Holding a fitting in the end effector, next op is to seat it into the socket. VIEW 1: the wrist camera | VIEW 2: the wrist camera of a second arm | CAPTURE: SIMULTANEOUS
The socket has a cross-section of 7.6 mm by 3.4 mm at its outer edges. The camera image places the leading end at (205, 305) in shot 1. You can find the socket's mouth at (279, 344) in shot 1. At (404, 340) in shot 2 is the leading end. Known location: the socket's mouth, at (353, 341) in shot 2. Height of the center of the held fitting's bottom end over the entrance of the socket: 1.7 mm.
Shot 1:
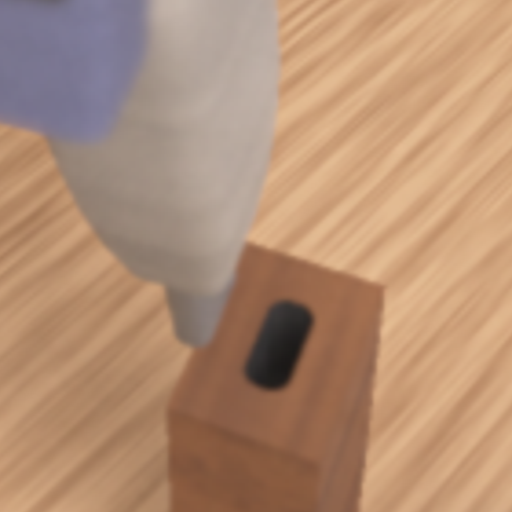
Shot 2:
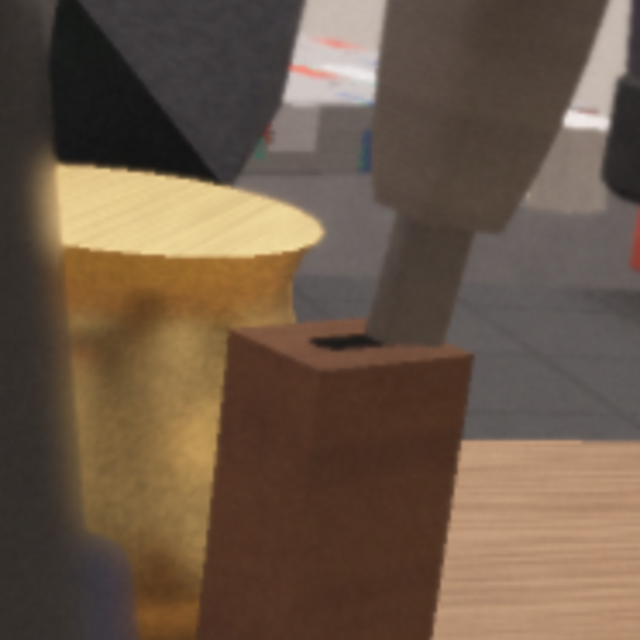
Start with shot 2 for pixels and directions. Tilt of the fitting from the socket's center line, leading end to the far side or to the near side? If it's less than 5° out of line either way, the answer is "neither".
neither

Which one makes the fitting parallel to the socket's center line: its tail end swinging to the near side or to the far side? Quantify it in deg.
near side, 3°

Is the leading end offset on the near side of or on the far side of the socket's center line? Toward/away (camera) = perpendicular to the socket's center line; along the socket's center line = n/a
near side

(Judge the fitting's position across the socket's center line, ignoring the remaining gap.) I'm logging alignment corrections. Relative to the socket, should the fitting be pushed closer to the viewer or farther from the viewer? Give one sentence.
It should be pushed farther from the viewer.

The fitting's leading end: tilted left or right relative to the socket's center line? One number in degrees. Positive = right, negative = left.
-7

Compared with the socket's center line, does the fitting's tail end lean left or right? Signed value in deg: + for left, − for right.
-7

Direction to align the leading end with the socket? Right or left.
left

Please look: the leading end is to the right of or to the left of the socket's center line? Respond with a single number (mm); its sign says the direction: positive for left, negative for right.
-3.7
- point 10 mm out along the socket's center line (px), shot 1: (283, 255)
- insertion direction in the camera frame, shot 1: [0.06, 0.76, 0.65]
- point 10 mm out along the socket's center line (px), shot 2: (370, 209)
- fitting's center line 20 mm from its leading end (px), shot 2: (478, 67)
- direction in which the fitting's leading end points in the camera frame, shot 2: [-0.26, 0.94, 0.23]
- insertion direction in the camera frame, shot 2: [-0.14, 0.95, 0.29]
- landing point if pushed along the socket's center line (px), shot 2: (401, 362)
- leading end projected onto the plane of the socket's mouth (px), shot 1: (205, 319)

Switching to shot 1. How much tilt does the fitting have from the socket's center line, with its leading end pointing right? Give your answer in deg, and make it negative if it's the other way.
5

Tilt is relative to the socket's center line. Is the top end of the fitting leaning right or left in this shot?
Left.

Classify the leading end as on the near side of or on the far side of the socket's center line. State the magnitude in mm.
far side, 1.8 mm

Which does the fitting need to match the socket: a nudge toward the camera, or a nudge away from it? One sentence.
It needs a nudge toward the camera.
